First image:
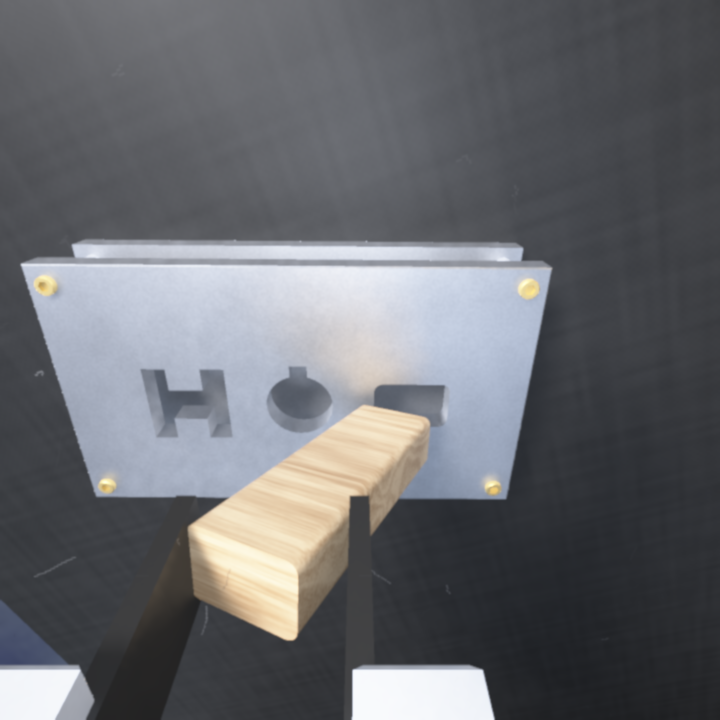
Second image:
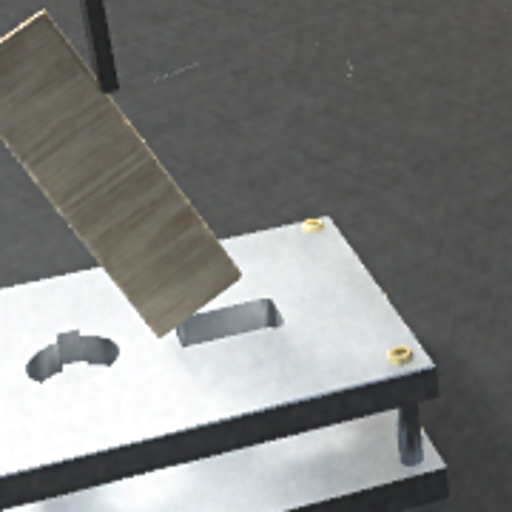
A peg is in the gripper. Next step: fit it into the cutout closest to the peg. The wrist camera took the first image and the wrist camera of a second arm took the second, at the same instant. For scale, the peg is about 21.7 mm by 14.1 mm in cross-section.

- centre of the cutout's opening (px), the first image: x=411, y=406
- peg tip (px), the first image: x=392, y=433
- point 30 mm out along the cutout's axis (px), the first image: x=423, y=472
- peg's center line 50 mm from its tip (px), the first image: x=297, y=525
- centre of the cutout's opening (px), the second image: x=228, y=322
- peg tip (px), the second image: x=197, y=300
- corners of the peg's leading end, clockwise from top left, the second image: x=153, y=323, x=235, y=262, x=243, y=276, x=157, y=341
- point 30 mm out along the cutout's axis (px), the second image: x=207, y=195
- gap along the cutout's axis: 8.8 mm
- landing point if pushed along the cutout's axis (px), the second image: x=203, y=337
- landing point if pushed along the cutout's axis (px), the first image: x=390, y=416
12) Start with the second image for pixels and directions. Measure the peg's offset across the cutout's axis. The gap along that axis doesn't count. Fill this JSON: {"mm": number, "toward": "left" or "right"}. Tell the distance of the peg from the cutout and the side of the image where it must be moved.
{"mm": 5.6, "toward": "right"}
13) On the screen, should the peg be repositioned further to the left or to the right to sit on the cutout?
It should be repositioned further to the right.
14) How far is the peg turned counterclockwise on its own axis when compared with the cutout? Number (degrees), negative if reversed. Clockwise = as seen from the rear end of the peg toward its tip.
0
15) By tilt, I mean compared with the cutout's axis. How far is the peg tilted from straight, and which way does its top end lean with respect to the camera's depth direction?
10 degrees, top end away from the camera
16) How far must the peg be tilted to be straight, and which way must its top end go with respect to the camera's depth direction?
10 degrees, top end toward the camera
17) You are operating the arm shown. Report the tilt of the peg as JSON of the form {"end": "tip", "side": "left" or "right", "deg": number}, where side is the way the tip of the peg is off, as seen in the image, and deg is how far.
{"end": "tip", "side": "right", "deg": 27}
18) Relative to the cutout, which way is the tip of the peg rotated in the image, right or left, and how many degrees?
Right, 27 degrees
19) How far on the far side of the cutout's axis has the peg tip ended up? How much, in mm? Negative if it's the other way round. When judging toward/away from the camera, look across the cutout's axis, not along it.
-4.5
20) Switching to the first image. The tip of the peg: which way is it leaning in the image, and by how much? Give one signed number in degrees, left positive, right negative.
-23°
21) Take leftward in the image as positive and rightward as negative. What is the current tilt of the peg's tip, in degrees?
-23°
